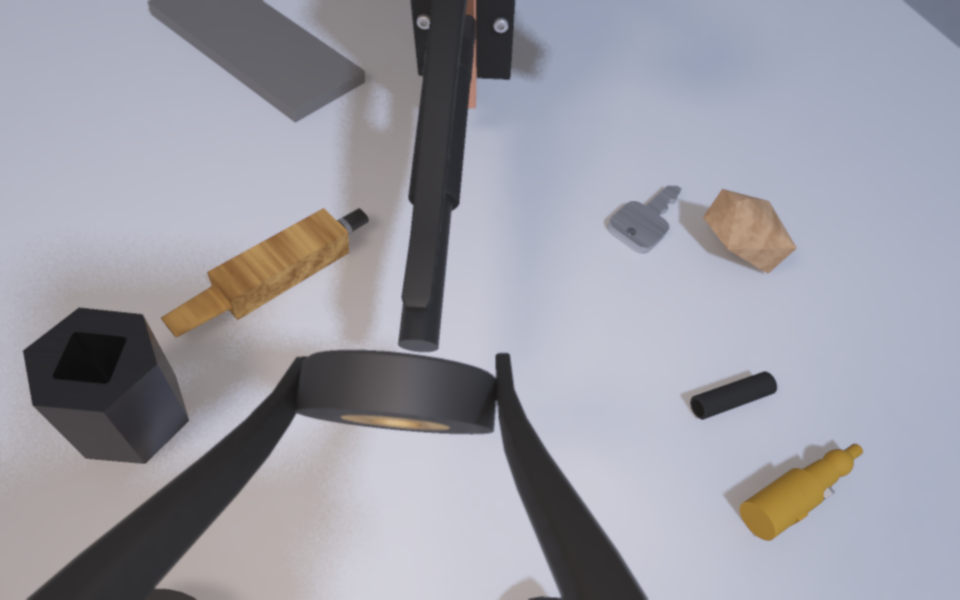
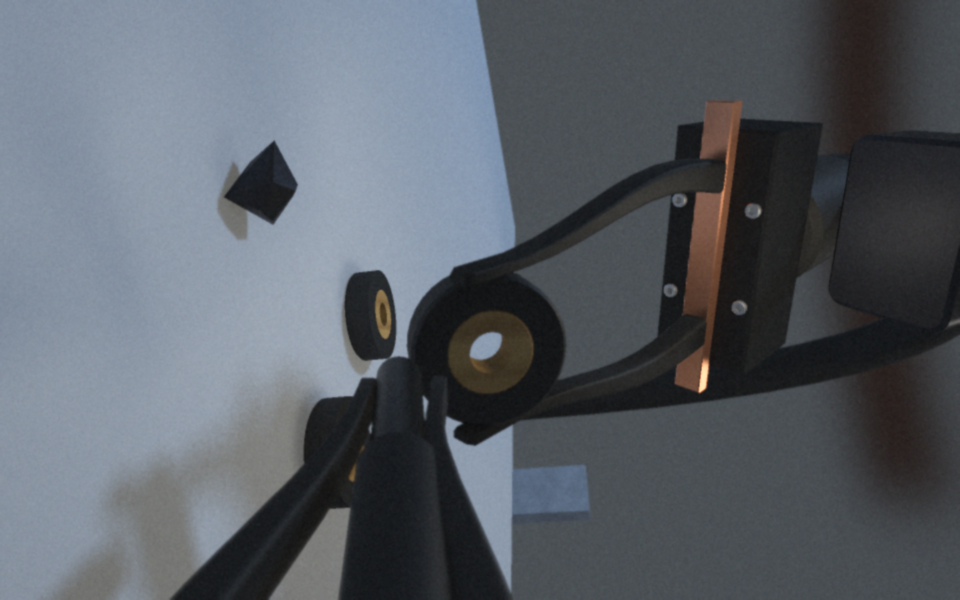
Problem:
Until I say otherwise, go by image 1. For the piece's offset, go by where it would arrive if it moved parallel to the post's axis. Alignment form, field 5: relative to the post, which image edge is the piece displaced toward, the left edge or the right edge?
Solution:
Left edge

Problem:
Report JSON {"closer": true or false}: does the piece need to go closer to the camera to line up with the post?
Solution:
{"closer": false}

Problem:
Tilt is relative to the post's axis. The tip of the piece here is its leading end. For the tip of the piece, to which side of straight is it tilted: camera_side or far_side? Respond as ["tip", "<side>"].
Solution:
["tip", "camera_side"]
